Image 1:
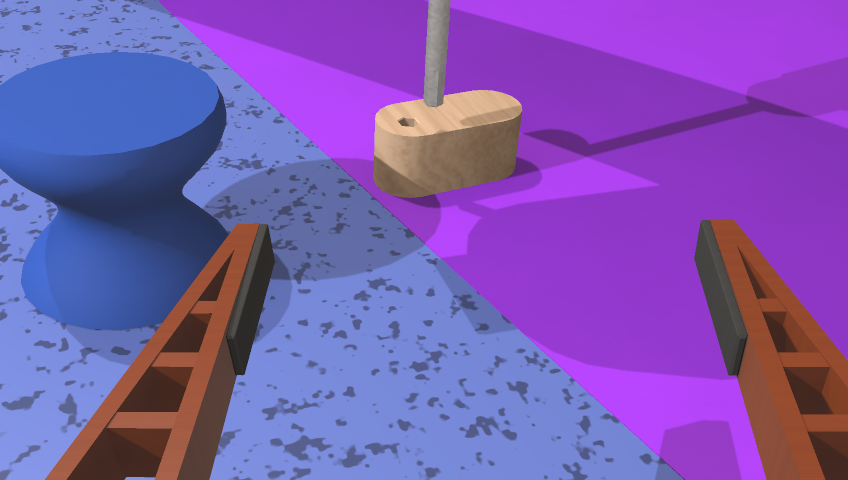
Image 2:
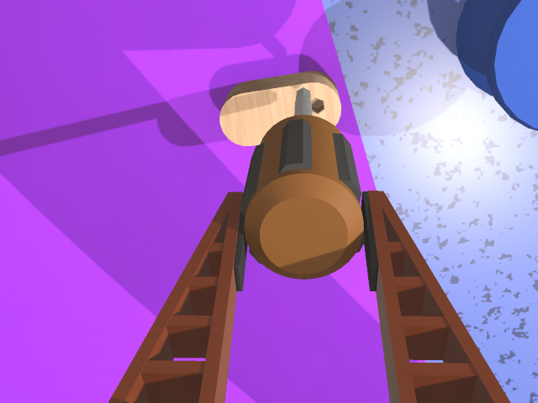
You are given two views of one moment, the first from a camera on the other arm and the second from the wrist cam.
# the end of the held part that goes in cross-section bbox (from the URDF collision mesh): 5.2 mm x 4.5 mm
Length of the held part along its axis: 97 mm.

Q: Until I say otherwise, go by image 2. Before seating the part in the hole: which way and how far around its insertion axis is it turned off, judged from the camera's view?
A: clockwise 7.9°

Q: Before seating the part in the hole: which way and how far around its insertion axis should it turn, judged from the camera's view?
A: counterclockwise 7.9°

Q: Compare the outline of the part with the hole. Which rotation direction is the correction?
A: Counterclockwise

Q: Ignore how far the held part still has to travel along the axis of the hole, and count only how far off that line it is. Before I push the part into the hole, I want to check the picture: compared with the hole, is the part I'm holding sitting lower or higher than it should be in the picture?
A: higher

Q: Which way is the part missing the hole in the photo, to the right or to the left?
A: It's missing it to the left.
